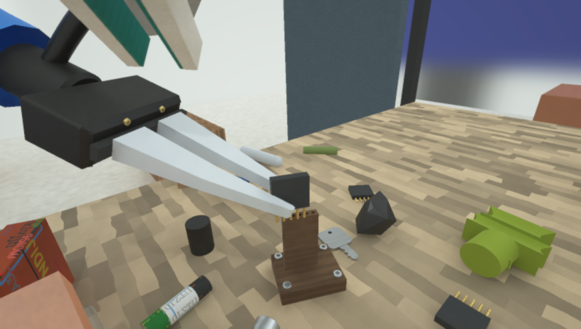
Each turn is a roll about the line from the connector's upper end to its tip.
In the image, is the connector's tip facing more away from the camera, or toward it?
away
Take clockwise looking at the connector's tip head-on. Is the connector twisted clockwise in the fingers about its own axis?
yes
